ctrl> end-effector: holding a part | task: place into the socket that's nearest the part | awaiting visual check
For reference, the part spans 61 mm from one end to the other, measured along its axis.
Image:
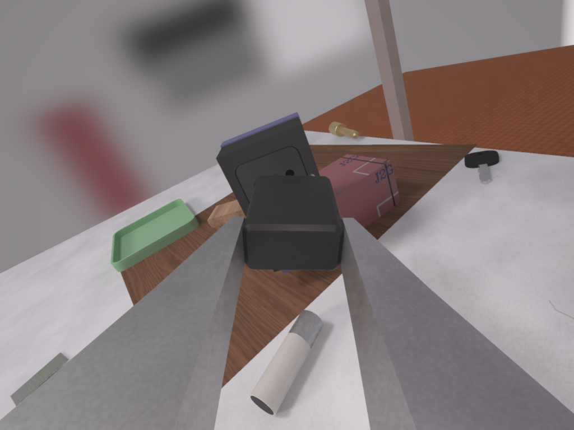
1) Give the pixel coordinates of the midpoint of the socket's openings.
[273, 180]
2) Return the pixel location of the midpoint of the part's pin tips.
[292, 177]
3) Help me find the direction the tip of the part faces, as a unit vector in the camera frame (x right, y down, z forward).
[0.01, -0.50, 0.86]
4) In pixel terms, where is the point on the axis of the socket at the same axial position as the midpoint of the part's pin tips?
[274, 187]
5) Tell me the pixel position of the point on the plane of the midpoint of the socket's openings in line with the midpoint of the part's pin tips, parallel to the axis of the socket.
[291, 170]
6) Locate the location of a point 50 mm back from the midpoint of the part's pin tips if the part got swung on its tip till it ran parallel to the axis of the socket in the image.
[302, 225]
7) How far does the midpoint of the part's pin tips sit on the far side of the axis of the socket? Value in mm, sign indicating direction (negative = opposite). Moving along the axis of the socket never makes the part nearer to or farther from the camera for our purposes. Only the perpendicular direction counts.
-4.5
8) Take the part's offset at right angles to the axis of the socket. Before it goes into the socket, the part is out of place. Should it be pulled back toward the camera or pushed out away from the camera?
Pushed out
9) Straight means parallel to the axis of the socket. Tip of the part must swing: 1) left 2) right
1
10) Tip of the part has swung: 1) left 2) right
2
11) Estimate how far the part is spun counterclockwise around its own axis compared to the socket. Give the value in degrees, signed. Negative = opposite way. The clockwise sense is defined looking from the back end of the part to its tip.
-21.2
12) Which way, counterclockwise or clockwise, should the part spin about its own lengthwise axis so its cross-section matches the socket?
Counterclockwise
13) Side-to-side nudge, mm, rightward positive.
-10.2 mm
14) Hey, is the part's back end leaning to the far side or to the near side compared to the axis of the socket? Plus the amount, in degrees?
Far side, 2.9°
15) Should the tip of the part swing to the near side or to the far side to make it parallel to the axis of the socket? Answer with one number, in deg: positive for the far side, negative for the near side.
2.9
